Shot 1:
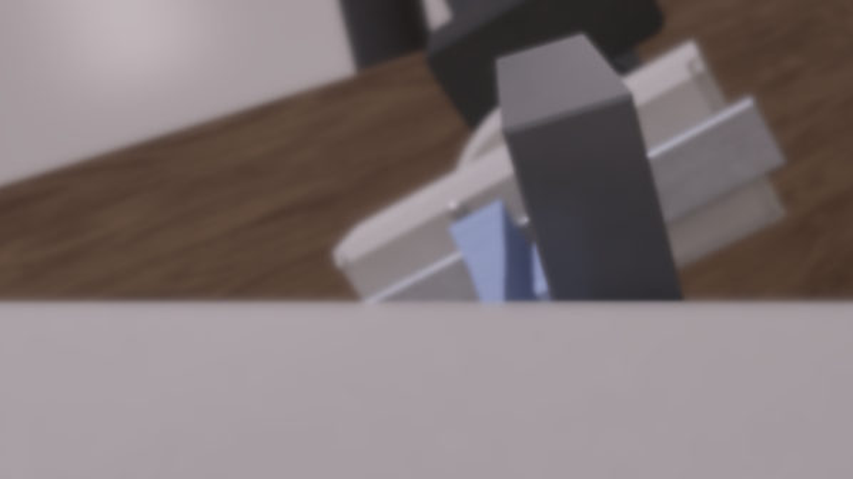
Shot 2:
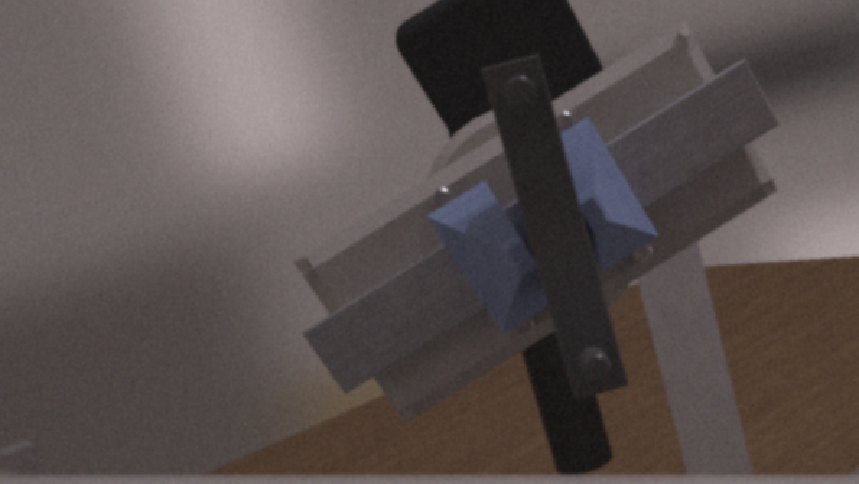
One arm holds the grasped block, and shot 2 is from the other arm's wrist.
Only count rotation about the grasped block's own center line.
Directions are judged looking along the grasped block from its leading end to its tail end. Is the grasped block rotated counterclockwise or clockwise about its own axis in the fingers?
Clockwise
